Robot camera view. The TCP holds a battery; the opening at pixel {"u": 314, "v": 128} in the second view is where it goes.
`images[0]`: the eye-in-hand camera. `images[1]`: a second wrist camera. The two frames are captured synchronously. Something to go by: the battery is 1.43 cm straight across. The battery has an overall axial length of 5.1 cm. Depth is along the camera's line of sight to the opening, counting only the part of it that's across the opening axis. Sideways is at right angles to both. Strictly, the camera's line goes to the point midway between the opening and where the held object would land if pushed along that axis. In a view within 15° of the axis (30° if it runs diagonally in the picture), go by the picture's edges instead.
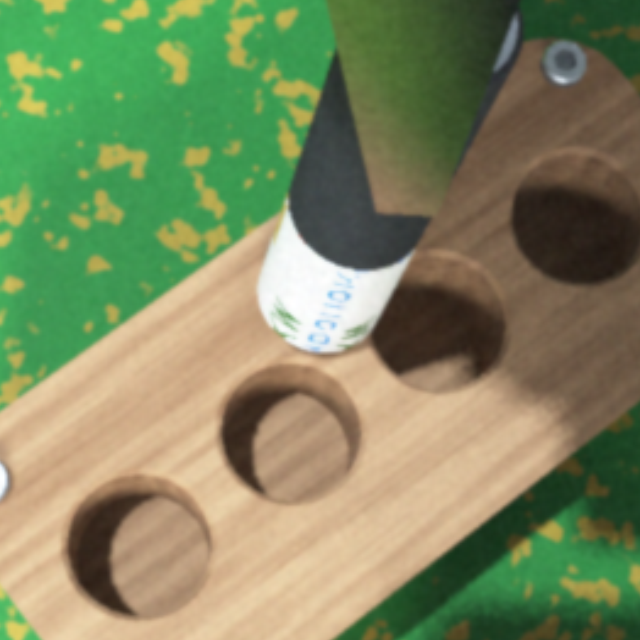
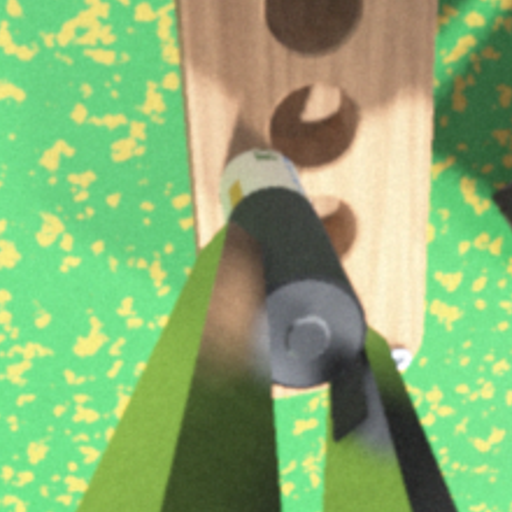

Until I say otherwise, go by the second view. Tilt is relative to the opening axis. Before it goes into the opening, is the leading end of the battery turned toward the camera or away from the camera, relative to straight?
away

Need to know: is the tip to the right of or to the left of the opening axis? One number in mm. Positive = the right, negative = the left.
-13.0

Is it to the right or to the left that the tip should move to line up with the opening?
Right

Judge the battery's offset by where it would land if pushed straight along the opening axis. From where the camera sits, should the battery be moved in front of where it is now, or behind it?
in front

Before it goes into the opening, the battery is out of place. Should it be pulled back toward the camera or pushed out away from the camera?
Pulled back
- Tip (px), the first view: [319, 295]
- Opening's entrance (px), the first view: [438, 321]
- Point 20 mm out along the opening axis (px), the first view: [473, 261]
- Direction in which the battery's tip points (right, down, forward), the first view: [-0.18, 0.27, 0.95]
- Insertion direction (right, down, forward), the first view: [-0.08, 0.13, 0.99]
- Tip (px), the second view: [259, 188]
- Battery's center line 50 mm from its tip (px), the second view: [306, 334]
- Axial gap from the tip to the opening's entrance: 1.3 mm
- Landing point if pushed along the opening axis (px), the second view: [258, 185]
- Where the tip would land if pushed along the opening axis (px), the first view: [318, 299]

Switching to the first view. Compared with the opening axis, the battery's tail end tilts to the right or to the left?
Right
